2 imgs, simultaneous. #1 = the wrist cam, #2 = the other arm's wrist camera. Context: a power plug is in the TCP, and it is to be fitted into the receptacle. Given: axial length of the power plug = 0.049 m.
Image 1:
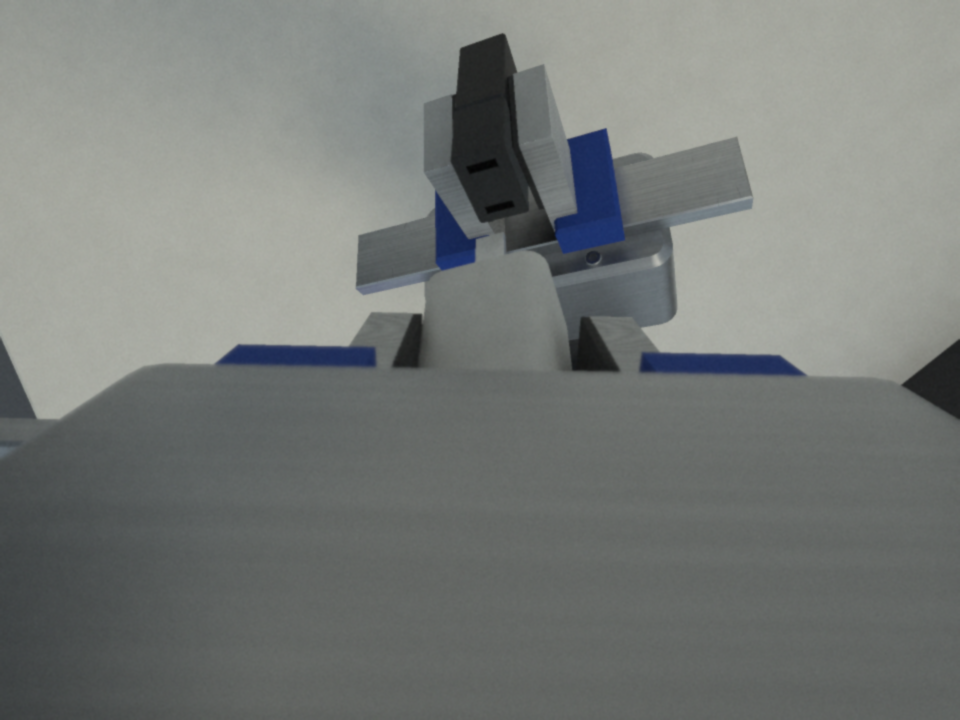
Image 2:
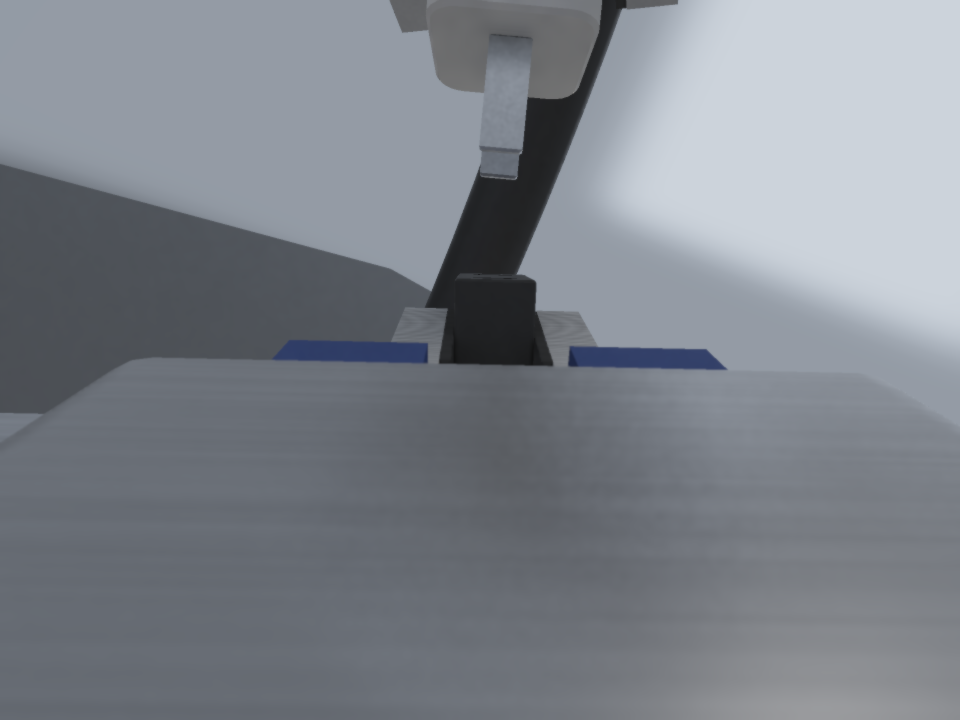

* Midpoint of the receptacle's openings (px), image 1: [491, 187]
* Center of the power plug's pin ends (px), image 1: [499, 259]
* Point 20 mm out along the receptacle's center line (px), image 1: [489, 250]
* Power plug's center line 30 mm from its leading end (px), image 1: [500, 355]
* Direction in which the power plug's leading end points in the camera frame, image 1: [0.02, -0.74, 0.67]
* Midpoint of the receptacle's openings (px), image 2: [493, 276]
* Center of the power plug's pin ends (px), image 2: [499, 165]
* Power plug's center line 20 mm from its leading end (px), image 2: [511, 37]
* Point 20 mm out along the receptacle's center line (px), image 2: [497, 155]
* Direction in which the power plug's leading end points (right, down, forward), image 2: [-0.09, 1.00, 0.03]
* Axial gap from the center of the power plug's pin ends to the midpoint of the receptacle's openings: 17.5 mm
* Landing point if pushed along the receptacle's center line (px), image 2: [495, 278]
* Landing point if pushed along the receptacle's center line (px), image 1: [499, 205]
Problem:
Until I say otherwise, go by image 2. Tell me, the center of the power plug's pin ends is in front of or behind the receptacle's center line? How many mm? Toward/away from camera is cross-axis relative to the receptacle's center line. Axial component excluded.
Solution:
In front, 6.0 mm
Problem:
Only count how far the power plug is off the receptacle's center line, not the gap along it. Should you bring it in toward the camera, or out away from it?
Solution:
Out away from it
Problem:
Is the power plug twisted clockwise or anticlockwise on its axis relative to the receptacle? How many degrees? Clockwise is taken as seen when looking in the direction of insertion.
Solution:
Clockwise, 1°
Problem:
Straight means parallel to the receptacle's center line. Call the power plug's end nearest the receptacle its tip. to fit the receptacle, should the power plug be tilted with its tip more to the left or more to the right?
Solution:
right
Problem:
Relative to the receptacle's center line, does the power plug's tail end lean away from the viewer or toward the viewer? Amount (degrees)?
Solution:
Away, 10°
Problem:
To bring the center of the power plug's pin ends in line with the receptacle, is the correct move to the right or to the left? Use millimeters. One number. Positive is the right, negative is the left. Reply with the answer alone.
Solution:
-0.4
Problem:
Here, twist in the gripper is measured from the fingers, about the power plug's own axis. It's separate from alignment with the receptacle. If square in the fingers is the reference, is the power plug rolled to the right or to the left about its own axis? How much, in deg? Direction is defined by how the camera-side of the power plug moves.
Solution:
Right, 19°
